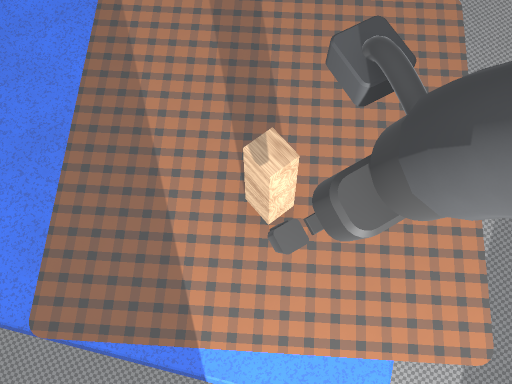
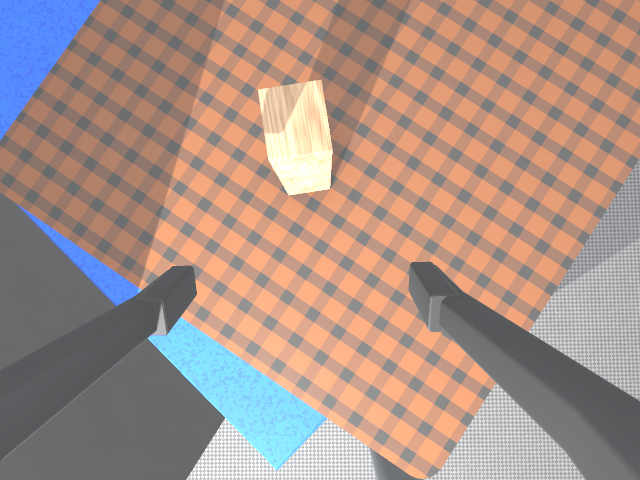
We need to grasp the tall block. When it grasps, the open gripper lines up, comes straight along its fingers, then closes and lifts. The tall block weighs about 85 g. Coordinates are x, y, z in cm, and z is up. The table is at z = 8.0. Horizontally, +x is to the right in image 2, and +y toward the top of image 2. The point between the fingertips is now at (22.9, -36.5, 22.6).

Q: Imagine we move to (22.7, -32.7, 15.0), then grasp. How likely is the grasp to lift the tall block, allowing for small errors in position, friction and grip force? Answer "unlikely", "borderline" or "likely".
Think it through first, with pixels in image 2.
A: Open fingertips: (234, 213) and (376, 210)
Their height above the table: 7.0 cm
Way in: clear.
Between the pads: nothing. They close 1.9 cm to the side of it.
Answer: unlikely
